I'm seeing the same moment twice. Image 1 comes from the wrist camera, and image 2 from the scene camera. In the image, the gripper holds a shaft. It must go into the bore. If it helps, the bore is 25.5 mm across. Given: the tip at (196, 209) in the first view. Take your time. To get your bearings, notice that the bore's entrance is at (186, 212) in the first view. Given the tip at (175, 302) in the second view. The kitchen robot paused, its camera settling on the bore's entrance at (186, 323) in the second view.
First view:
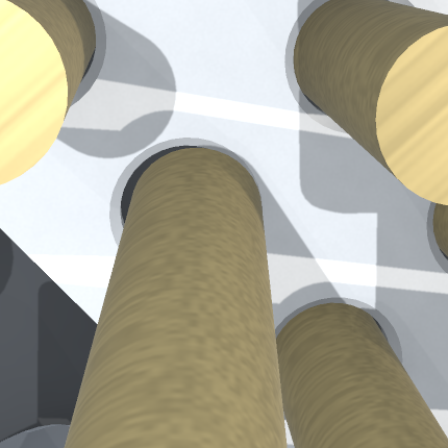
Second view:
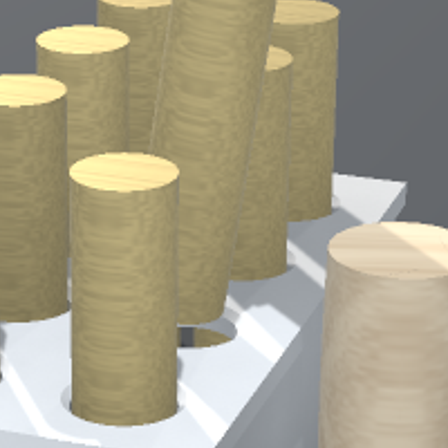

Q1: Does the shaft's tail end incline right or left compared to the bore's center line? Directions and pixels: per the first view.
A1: left
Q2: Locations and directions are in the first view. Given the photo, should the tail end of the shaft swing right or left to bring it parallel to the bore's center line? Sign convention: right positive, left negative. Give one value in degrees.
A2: 6
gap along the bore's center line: 5.8 mm
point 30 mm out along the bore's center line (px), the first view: (196, 269)
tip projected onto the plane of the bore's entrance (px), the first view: (194, 200)
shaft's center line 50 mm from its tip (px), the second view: (205, 115)
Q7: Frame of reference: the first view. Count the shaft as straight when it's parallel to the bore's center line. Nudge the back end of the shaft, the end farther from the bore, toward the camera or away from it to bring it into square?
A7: Toward the camera
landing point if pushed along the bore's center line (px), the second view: (175, 323)
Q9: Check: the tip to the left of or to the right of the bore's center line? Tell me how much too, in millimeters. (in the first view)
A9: right, 1.9 mm
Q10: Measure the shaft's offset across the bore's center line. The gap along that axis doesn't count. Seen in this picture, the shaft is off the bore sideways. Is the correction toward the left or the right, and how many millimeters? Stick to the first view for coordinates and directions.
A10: Toward the left, 1.9 mm
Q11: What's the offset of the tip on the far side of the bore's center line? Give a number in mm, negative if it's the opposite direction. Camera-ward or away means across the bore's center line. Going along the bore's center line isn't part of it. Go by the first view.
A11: -1.9
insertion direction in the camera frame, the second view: [0.00, 0.92, 0.39]
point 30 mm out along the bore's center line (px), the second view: (187, 211)
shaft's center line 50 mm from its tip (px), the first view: (184, 361)
